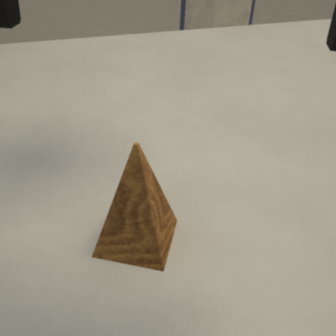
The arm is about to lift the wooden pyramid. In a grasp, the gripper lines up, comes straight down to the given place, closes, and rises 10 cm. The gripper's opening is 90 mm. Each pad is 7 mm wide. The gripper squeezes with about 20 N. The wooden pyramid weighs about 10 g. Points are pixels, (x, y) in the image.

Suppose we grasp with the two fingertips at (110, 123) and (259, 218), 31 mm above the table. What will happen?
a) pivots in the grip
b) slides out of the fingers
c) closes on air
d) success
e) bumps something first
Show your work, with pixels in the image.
Way in: clear.
Between the pads: nothing. They close 8 mm to the side of it.
Answer: c
